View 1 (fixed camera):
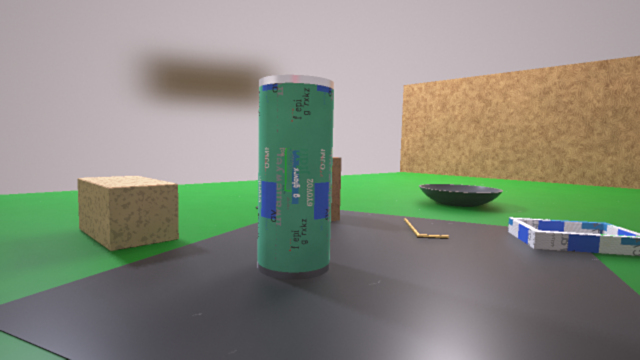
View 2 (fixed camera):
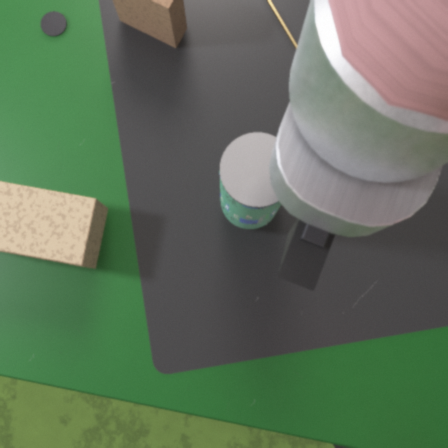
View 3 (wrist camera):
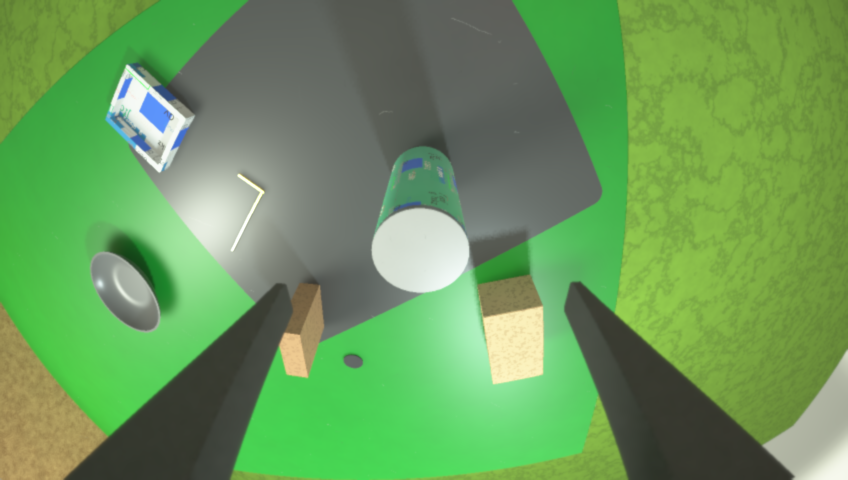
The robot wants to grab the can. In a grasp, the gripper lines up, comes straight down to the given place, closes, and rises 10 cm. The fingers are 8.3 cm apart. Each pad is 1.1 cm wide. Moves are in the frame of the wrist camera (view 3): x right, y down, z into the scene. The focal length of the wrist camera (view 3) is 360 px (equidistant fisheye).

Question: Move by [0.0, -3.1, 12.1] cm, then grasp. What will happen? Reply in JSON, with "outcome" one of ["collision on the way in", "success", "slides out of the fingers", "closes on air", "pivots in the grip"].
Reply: {"outcome": "success"}
